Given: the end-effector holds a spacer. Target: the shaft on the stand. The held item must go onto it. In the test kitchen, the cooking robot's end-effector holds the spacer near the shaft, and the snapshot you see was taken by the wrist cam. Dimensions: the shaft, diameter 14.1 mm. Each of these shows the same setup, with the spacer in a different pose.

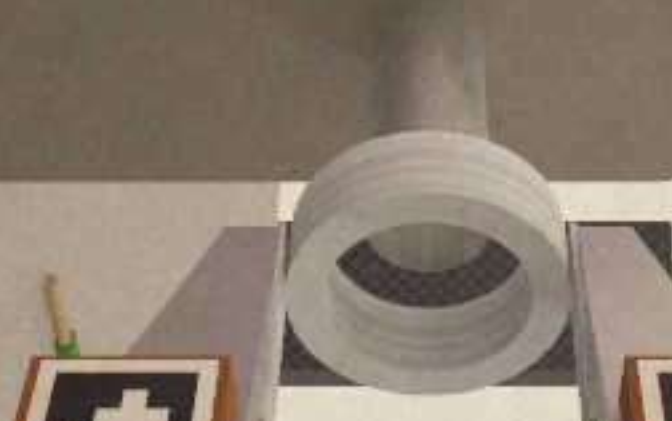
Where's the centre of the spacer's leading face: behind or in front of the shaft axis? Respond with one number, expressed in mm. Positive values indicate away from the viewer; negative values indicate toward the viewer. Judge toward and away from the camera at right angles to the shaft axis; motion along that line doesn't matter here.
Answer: 0.0
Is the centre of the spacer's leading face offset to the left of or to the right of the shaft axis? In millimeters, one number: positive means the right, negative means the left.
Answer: 0.0
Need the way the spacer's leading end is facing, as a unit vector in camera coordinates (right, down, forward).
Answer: [0.00, -0.70, 0.71]

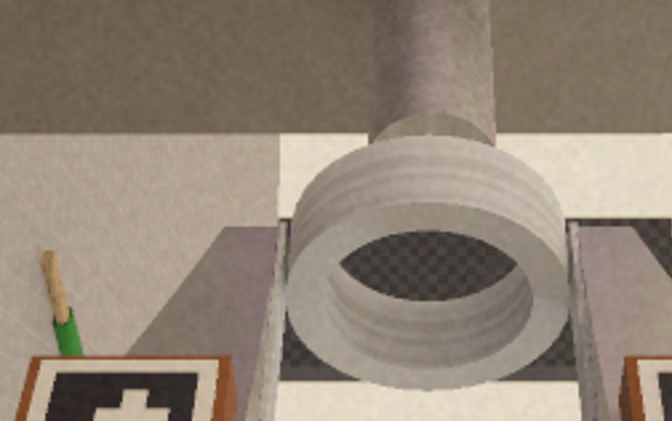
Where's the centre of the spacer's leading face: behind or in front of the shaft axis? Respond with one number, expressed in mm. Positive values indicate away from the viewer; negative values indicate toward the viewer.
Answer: 7.2
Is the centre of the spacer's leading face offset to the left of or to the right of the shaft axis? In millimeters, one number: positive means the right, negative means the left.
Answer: -0.5
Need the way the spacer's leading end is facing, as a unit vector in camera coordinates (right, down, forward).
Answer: [0.00, -0.75, 0.66]

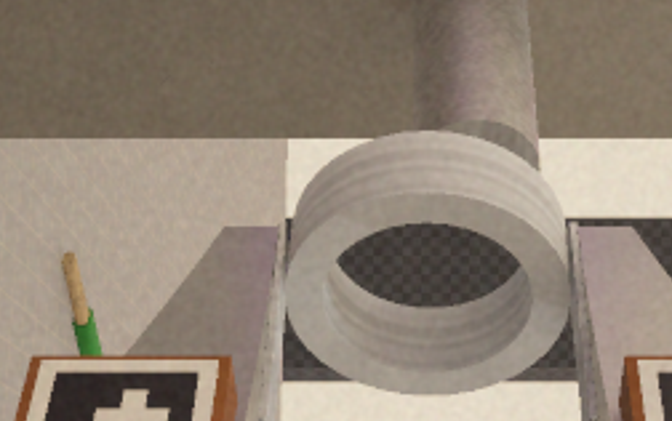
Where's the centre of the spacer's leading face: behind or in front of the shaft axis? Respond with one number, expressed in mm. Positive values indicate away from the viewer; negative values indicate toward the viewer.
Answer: 5.0
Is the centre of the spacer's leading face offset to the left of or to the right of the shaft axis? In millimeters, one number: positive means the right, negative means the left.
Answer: -5.4
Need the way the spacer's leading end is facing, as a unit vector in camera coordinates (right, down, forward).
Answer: [0.01, -0.70, 0.71]

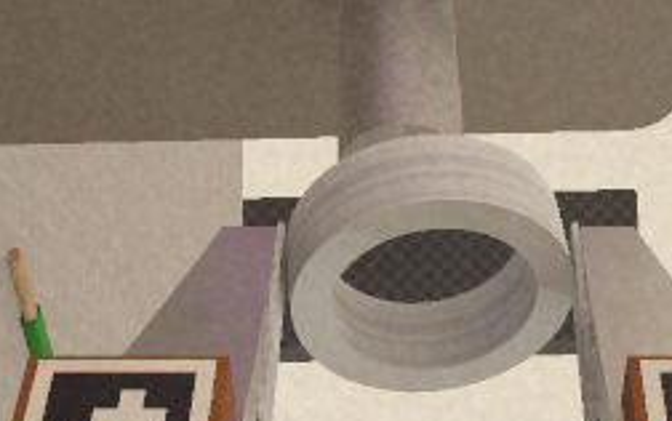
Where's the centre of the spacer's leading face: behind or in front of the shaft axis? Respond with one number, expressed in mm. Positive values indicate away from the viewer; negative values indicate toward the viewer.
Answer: 6.0
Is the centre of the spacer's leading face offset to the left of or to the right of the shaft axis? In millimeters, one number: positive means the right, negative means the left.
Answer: 2.1
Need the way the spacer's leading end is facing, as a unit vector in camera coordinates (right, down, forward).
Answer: [-0.11, -0.74, 0.67]

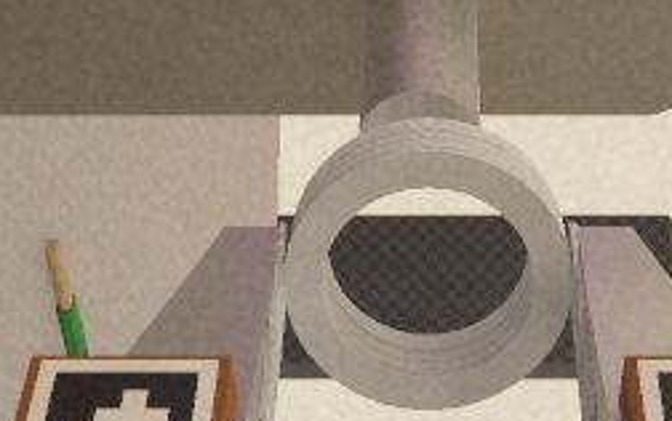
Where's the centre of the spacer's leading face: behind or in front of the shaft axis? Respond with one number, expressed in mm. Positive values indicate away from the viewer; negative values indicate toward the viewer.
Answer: 4.2
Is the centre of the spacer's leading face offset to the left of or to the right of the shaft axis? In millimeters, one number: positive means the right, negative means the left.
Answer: 0.9
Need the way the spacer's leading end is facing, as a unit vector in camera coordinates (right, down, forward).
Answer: [0.00, -0.45, 0.89]

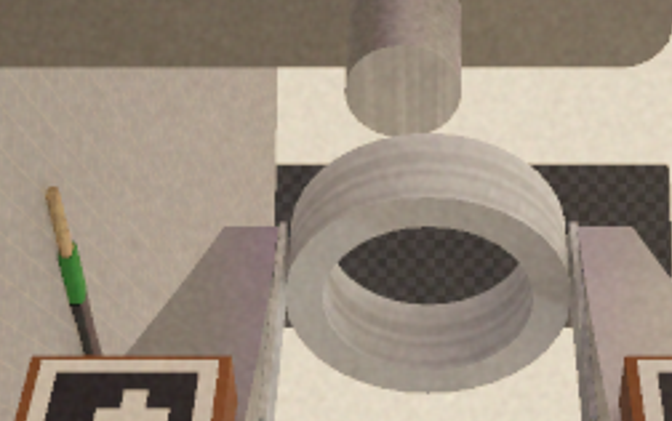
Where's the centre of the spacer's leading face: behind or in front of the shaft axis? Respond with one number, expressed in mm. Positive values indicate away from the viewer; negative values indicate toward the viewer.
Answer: 1.2
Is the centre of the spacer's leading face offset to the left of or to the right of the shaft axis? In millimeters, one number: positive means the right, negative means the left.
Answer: 3.0
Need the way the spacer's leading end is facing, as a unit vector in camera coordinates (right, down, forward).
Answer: [0.00, -0.73, 0.69]

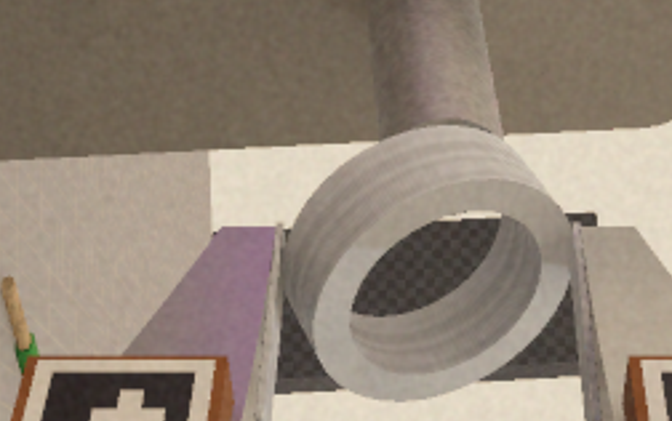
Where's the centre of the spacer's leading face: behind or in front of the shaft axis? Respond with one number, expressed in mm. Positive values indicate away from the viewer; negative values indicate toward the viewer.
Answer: 4.0
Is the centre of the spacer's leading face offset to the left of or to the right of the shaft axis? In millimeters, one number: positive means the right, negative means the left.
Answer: -4.6
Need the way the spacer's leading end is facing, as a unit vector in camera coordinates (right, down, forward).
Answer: [-0.40, -0.63, 0.67]

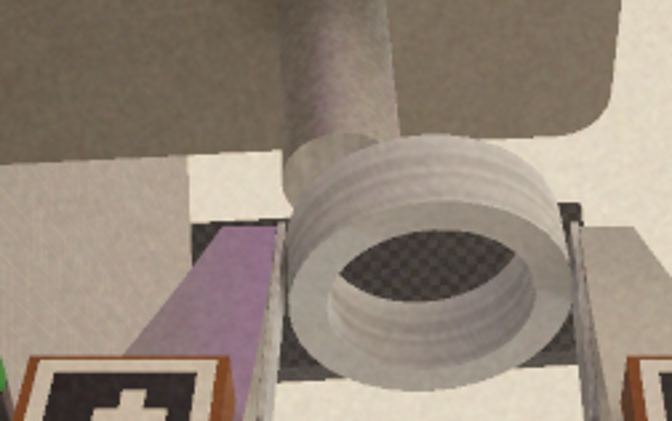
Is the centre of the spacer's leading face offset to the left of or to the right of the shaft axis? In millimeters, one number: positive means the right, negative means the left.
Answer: 8.5
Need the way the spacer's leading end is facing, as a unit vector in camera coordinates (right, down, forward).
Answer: [-0.09, -0.74, 0.66]
